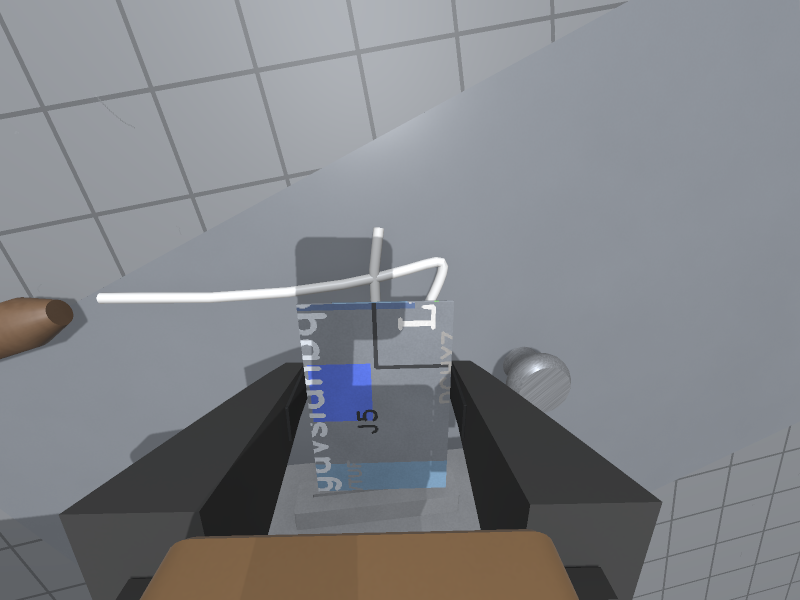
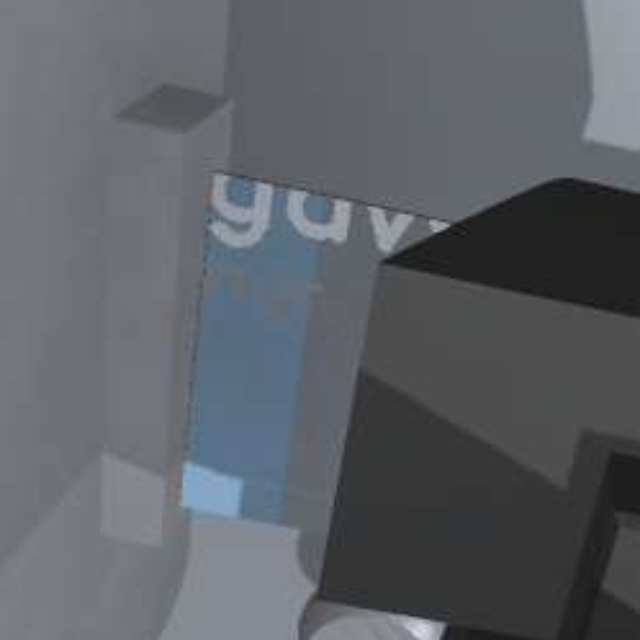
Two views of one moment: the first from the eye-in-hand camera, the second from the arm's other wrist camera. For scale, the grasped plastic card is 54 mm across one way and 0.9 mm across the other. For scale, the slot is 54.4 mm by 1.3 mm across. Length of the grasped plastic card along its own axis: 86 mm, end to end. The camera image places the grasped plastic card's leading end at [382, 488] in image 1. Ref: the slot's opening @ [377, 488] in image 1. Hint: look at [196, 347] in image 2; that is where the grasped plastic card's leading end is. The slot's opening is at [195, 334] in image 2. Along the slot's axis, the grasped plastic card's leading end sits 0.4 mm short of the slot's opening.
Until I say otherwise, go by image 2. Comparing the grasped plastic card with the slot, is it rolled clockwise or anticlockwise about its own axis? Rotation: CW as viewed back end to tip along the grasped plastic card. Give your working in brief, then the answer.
Across its tip, its midline runs from [180, 496] to [213, 180]
Matched to the slot, that would run from [188, 485] to [205, 187]
So it's rolled about 5° clockwise
=> Clockwise

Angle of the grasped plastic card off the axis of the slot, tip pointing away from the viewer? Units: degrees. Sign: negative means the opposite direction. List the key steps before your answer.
If it were straight, the grasped plastic card would be seen about 73° from end-on
It's seen about 72° from end-on
Its back end leans 73 - 72 = 1° toward the viewer, so its tip points away from the viewer
=> 1

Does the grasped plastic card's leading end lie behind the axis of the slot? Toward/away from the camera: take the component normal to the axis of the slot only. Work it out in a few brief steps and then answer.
Image 2: tip at [196, 347], slot at [195, 334]
Image 1: tip at [382, 488], slot at [377, 488]
Let g be the gap along the axis, d the offset away from image 2's camera, and s the offset downward in image 2
s ≈ 1.8 mm
In image 2 it looks 0.6 mm out along the axis: 0.95 g + 0.3 d = 0.6
In image 1 it looks 1.9 mm across the axis (right is positive): 0.59 d + 0.81 s = 1.9
Solving: g = 0.4 mm, d = 0.7 mm
=> Yes

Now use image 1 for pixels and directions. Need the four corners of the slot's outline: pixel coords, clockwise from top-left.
[315, 494], [437, 481], [438, 483], [315, 497]

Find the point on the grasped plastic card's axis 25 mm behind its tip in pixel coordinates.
[380, 442]

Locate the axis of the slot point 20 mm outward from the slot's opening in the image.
[376, 451]

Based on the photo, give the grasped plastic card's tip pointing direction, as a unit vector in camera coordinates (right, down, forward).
[0.01, 0.94, 0.33]

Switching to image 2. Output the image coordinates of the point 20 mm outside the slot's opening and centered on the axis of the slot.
[335, 363]

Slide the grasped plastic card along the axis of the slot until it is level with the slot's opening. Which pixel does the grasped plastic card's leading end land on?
[193, 347]

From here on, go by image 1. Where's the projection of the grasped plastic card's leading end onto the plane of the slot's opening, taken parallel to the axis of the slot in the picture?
[382, 489]
